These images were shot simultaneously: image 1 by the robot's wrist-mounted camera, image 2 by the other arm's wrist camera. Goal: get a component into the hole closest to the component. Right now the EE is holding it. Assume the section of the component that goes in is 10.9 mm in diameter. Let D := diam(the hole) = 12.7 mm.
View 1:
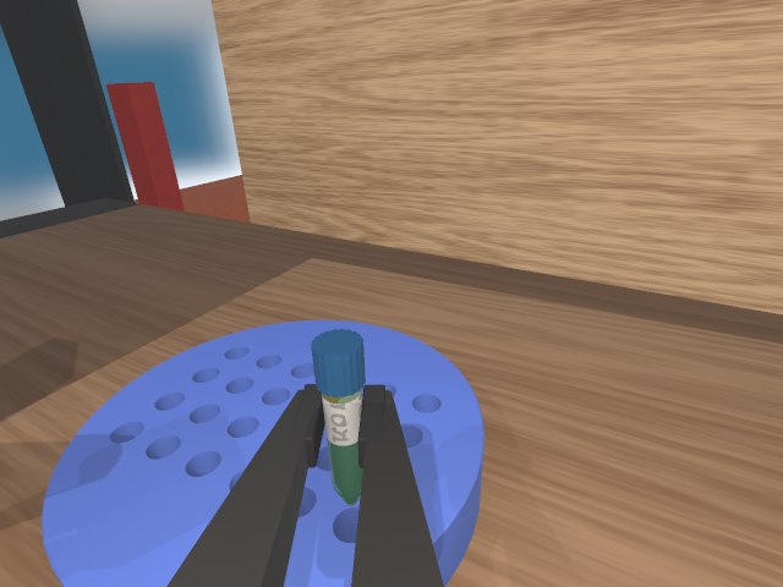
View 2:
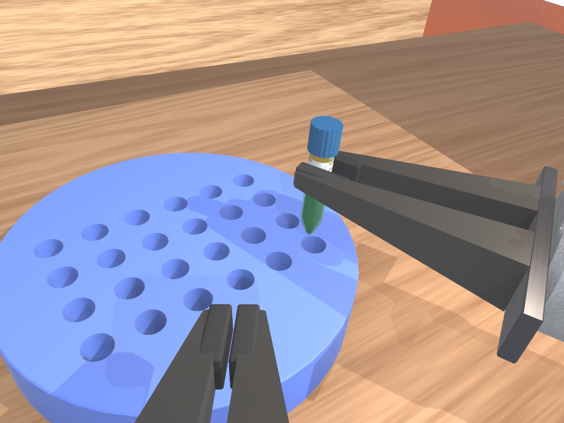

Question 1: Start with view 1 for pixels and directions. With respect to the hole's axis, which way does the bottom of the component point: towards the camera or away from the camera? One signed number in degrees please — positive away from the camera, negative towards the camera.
1
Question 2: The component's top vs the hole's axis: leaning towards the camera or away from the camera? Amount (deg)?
1° towards
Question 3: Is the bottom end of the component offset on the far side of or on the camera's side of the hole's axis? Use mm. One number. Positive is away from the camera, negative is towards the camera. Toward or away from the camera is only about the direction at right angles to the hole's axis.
3
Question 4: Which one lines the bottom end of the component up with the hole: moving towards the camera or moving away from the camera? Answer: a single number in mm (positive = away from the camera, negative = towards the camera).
-3
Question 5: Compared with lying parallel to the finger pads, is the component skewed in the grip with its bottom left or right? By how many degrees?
1° right
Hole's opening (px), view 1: (352, 524)
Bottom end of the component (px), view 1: (351, 502)
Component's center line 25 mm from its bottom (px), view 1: (346, 443)
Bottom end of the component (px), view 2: (308, 233)
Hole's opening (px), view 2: (313, 244)
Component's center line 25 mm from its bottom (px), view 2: (315, 192)
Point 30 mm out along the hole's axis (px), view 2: (321, 196)
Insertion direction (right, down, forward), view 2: [-0.07, 0.78, 0.62]
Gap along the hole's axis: 6 mm
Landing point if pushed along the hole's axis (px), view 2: (307, 242)
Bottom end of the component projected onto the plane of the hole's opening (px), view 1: (352, 515)
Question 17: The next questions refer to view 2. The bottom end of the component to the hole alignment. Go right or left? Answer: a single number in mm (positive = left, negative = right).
-3
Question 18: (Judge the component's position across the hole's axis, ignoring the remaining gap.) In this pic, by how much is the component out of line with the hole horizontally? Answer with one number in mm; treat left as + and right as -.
+3 mm
